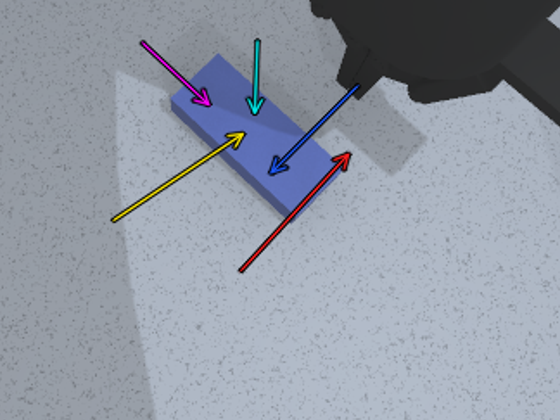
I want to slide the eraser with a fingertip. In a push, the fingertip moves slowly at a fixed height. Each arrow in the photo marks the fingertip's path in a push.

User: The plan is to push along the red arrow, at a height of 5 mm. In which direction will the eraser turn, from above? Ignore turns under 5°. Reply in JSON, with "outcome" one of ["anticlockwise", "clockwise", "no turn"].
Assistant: {"outcome": "anticlockwise"}
